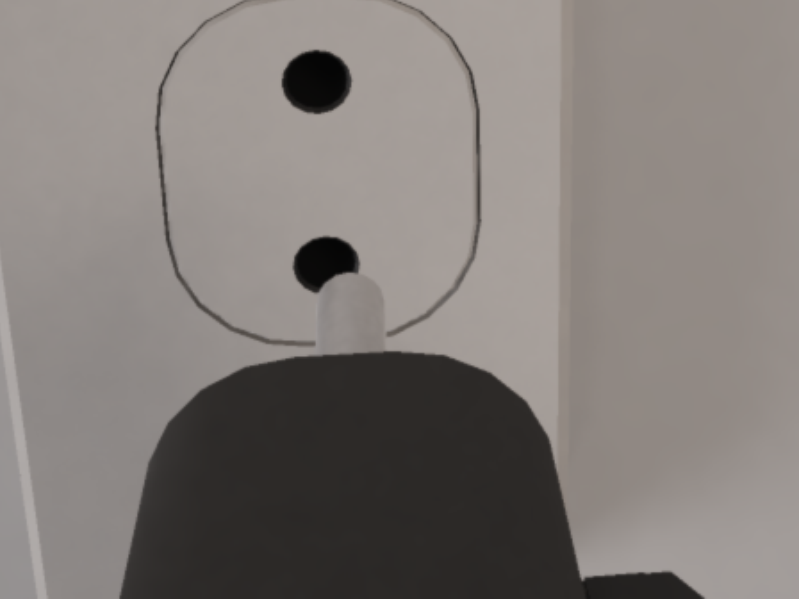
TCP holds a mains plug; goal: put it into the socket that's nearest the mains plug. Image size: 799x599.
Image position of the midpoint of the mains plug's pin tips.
(357, 422)
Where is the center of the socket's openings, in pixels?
(321, 176)
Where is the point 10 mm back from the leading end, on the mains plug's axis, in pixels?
(358, 527)
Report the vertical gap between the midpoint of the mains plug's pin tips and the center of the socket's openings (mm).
34.6 mm
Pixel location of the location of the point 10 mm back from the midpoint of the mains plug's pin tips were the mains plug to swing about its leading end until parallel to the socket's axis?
(361, 532)
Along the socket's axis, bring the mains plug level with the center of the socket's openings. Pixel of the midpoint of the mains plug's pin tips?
(346, 172)
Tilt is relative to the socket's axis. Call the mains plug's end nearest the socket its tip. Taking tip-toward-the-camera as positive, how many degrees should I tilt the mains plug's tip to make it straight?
2 degrees
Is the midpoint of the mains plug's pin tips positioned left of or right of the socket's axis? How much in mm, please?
right, 2.3 mm
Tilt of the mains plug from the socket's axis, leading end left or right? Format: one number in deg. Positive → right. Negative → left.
1
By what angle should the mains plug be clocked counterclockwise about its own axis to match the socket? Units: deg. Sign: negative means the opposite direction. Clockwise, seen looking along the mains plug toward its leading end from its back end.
0
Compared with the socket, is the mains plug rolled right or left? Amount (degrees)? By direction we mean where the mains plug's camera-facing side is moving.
0°
